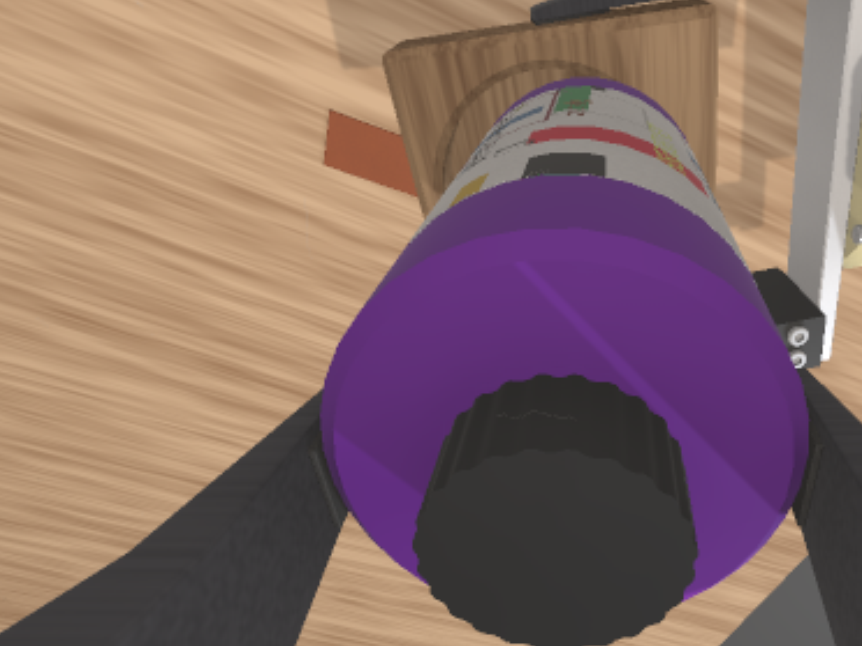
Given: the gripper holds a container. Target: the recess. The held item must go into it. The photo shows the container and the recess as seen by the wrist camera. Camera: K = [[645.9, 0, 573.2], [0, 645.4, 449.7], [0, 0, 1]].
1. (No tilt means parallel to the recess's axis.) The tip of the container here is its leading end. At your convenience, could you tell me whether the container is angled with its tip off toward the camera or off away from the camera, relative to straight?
Away
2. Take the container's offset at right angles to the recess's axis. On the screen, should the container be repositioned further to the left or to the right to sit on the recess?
It should be repositioned further to the left.
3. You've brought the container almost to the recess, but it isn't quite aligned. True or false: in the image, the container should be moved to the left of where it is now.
True
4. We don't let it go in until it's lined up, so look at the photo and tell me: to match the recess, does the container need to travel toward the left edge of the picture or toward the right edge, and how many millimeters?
Toward the left edge, 8 mm
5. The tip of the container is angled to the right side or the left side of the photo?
It is angled to the right side.
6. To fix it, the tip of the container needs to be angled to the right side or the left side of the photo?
It needs to be angled to the left side.
